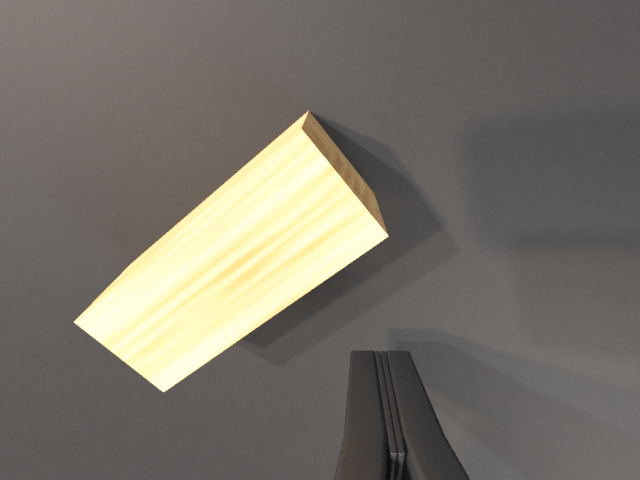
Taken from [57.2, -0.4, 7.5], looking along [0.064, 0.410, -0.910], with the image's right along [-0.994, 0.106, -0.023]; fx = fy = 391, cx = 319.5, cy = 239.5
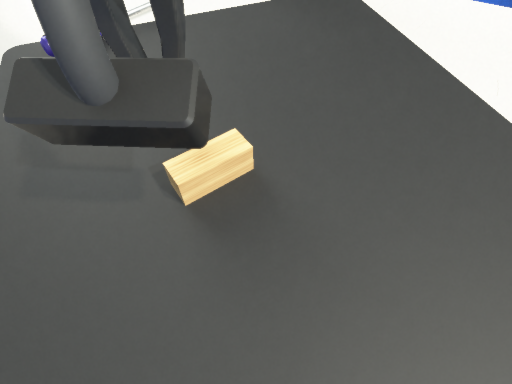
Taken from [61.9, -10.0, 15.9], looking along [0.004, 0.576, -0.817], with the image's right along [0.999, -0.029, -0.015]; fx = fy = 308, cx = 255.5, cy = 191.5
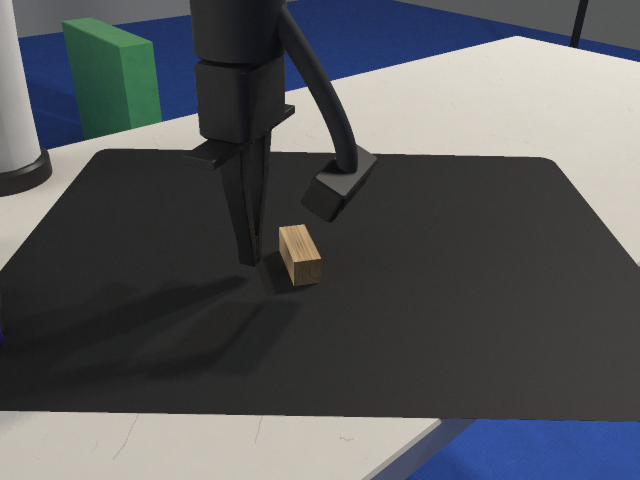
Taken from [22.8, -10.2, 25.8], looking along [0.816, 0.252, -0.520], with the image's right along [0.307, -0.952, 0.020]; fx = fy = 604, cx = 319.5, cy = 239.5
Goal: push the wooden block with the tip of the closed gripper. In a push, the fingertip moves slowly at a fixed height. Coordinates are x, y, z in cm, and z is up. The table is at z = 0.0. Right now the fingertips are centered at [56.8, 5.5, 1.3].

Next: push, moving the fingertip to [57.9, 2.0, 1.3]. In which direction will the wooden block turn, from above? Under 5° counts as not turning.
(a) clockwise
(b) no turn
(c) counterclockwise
c
